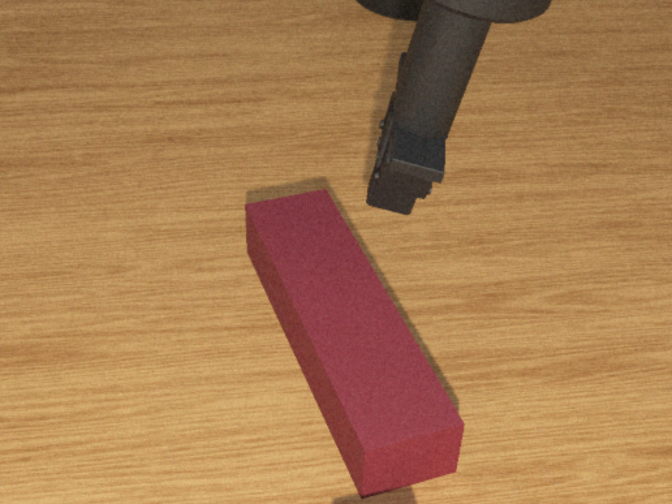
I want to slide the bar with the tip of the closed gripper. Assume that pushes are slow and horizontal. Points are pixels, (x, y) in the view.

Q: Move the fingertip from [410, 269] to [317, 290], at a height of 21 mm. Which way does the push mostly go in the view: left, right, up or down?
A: left

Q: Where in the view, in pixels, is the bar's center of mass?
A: [341, 326]

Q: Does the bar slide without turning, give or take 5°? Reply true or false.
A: false
